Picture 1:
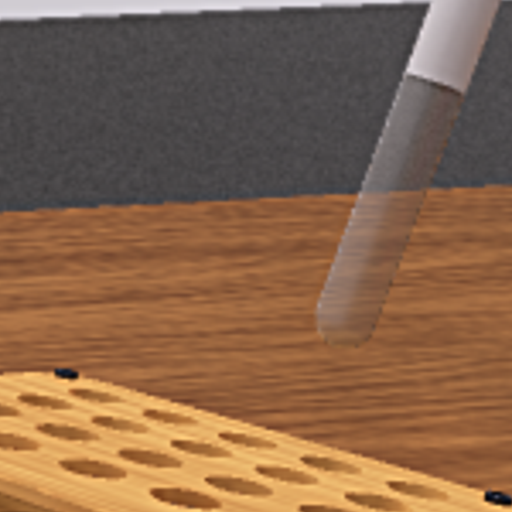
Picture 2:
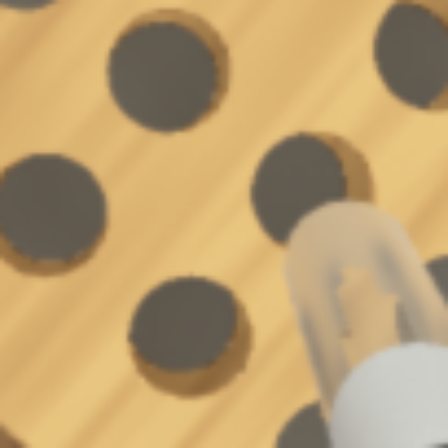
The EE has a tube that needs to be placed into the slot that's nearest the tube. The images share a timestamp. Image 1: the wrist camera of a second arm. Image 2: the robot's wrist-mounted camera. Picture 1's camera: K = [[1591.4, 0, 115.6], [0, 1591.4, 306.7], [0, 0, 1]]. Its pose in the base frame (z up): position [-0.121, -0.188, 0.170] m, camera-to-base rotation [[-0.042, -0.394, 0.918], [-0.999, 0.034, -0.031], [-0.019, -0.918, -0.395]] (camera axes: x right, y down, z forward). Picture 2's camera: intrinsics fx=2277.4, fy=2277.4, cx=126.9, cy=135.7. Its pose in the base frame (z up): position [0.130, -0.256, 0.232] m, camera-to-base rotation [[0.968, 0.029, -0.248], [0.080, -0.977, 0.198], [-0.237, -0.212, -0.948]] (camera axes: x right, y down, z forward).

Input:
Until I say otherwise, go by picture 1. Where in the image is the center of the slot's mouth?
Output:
[287, 474]
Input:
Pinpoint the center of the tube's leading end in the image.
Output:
[334, 346]
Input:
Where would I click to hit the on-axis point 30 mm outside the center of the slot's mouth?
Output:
[322, 288]
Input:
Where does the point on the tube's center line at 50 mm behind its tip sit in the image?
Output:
[450, 41]
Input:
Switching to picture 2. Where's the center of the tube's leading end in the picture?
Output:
[343, 251]
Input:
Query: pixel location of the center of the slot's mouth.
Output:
[313, 193]
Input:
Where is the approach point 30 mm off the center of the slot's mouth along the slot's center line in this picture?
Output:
[353, 204]
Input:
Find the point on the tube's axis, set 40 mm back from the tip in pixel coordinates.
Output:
[409, 410]
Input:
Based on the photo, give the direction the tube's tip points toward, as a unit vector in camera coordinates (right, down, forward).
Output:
[0.00, -0.18, 0.98]
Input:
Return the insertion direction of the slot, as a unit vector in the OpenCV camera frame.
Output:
[-0.01, 0.00, 1.00]
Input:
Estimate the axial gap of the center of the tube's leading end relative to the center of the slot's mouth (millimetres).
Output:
21 mm
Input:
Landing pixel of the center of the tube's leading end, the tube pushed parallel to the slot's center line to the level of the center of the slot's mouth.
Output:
[315, 239]
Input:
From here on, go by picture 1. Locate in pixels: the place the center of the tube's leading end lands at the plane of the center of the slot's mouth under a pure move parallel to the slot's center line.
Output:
[309, 477]
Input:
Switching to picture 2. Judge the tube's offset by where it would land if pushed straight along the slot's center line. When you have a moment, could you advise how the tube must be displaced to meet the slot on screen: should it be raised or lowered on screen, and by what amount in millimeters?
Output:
Raised, 4 mm
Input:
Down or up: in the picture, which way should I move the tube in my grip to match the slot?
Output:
up
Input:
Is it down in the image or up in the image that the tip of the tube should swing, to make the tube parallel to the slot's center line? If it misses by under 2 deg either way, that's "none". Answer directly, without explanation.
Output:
Down
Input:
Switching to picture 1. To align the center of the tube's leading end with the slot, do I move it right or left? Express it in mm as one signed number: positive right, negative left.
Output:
-4
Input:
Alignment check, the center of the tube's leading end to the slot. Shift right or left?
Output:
Left
